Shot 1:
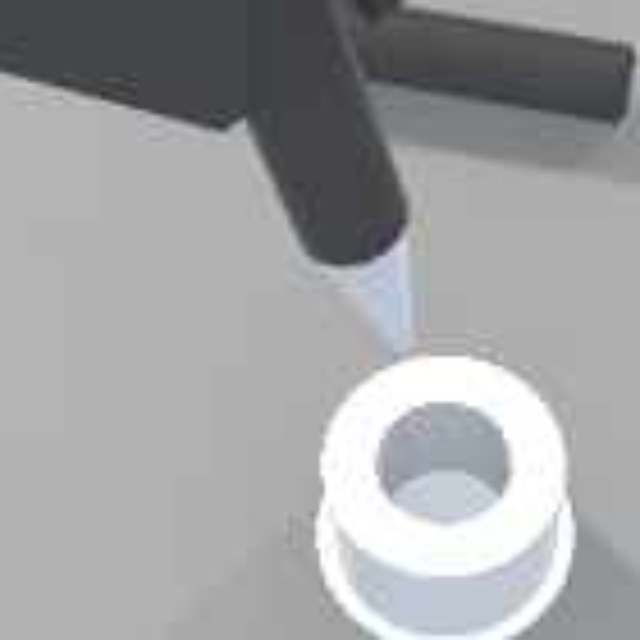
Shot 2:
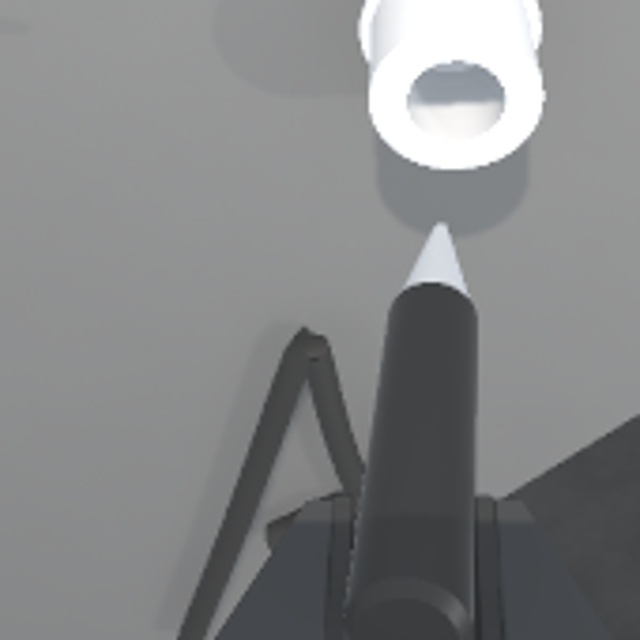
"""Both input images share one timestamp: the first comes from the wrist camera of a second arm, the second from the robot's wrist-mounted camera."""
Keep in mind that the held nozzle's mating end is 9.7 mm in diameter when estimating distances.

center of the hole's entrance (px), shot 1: (444, 462)
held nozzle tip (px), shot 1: (403, 344)
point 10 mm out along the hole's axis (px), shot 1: (443, 423)
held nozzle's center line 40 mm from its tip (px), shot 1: (290, 65)
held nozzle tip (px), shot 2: (440, 229)
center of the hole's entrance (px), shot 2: (456, 102)
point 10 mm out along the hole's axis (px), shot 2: (459, 143)
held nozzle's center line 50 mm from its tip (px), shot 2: (415, 531)
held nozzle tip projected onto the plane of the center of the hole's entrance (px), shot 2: (433, 93)
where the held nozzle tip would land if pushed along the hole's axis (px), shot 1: (411, 471)
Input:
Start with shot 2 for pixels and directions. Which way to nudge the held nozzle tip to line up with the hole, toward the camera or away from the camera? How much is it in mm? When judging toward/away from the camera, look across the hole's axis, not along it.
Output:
away, 2 mm
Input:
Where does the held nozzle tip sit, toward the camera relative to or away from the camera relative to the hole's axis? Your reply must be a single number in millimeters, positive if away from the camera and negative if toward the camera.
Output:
-2
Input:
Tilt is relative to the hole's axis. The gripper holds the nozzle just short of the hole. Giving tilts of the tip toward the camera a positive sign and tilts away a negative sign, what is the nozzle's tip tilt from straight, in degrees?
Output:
-13°
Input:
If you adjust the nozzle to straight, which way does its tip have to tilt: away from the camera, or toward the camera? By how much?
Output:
Toward the camera, 13 degrees
